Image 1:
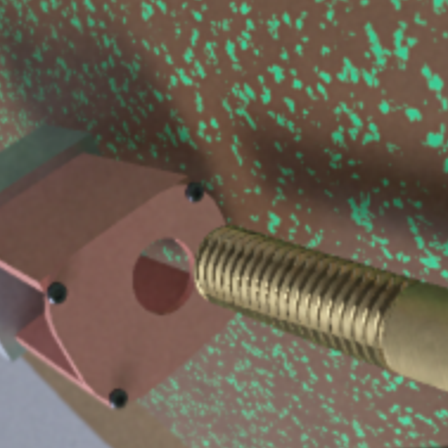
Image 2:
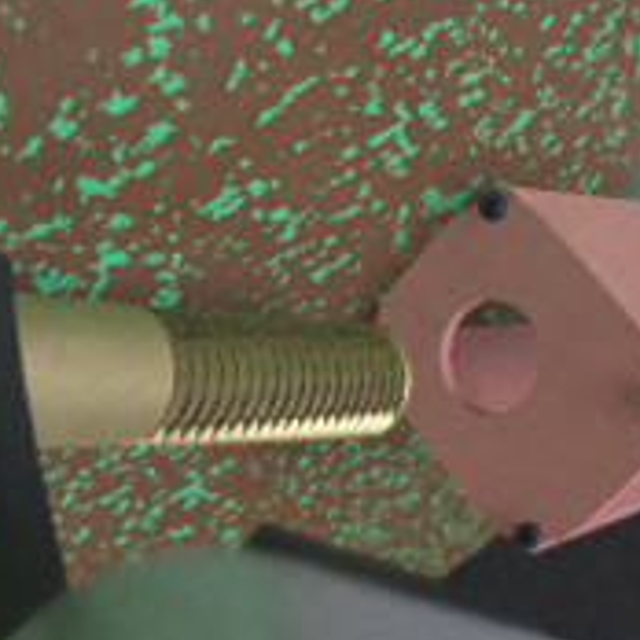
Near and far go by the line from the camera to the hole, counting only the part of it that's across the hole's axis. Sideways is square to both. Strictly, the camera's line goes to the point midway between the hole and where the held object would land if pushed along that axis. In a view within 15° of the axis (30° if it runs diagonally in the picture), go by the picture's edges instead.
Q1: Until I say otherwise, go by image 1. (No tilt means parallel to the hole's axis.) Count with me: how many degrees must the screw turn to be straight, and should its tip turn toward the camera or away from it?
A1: 4 degrees, away from the camera.
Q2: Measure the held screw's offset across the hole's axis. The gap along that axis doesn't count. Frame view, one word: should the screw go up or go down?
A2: down
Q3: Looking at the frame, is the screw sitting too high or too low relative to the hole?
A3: Too high
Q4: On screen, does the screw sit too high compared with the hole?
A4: Yes
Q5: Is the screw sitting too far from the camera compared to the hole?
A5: No
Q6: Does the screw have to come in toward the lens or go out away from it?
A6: out
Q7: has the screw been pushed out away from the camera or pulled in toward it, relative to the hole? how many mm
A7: pulled in toward the camera, 3.9 mm
